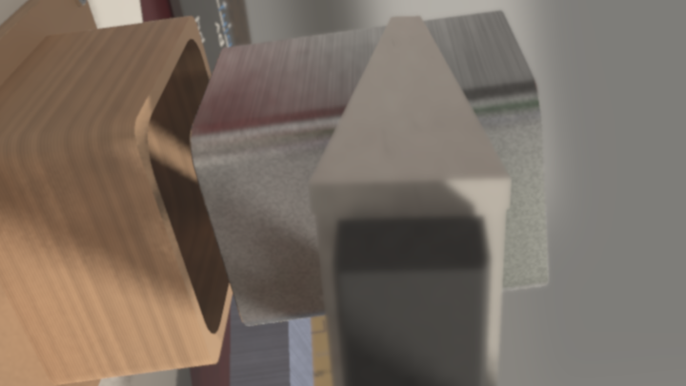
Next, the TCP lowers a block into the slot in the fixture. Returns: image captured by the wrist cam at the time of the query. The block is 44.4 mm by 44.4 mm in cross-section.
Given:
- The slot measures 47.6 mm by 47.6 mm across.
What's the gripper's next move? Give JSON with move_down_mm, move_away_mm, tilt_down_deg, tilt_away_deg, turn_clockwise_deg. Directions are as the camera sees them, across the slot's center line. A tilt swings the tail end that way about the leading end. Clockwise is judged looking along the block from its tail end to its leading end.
{"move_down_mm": -1.1, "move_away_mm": -0.5, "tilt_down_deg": 0, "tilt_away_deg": 0, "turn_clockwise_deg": 0}

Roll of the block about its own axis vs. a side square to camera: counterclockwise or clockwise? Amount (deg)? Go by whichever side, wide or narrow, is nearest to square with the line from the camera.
31° counterclockwise

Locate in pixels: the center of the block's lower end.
[235, 181]

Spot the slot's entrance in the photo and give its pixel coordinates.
[203, 180]

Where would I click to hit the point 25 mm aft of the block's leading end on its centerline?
[357, 165]

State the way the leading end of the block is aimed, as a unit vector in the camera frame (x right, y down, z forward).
[-0.99, 0.13, 0.00]

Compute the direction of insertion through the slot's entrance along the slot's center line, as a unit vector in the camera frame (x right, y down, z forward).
[-0.99, 0.13, 0.00]

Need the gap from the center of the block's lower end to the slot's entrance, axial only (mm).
6.1

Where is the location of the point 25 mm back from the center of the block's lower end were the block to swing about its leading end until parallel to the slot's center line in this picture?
[357, 165]

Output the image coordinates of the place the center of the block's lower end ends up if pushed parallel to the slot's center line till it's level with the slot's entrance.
[205, 185]
